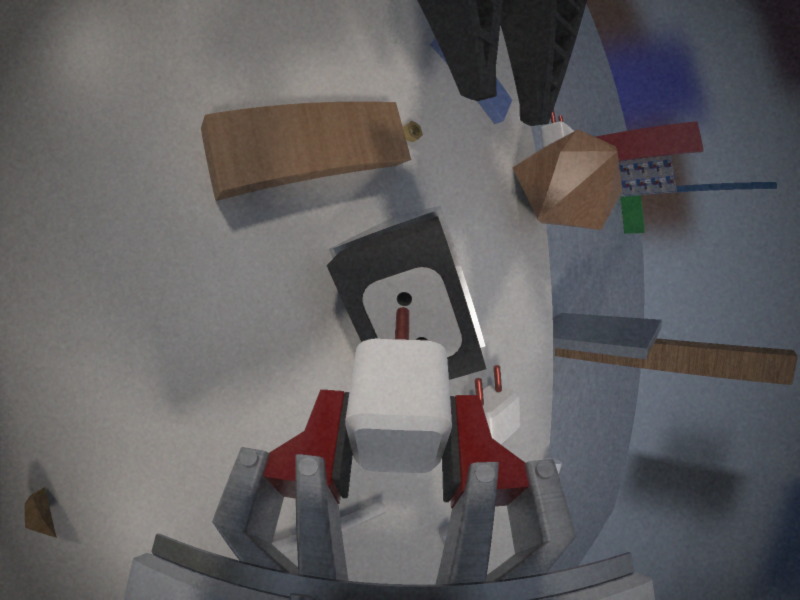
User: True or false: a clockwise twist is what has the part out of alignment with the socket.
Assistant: True
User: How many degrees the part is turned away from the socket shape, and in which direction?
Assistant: 23° clockwise
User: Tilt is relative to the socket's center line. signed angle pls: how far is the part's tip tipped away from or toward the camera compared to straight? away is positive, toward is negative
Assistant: -19°
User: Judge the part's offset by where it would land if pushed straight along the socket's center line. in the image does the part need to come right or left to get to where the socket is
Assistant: right
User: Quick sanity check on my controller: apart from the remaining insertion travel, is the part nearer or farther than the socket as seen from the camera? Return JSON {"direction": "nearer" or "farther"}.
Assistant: {"direction": "farther"}
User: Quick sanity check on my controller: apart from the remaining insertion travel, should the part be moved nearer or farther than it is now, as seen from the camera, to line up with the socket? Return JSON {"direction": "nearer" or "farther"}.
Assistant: {"direction": "nearer"}
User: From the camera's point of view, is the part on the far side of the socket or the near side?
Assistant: The far side
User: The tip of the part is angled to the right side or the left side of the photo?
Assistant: It is angled to the left side.
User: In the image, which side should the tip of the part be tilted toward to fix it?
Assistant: Right
